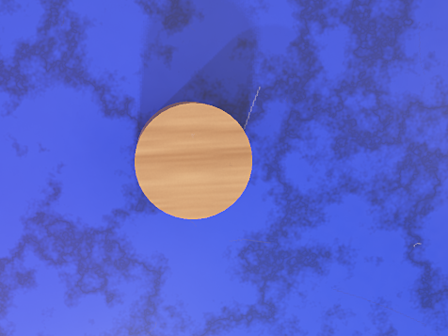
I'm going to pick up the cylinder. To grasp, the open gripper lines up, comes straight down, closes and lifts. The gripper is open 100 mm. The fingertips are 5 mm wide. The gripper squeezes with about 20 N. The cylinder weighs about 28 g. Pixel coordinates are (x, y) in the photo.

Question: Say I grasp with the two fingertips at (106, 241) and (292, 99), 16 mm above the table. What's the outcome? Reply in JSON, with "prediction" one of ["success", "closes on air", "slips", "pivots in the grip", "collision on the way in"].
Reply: {"prediction": "success"}
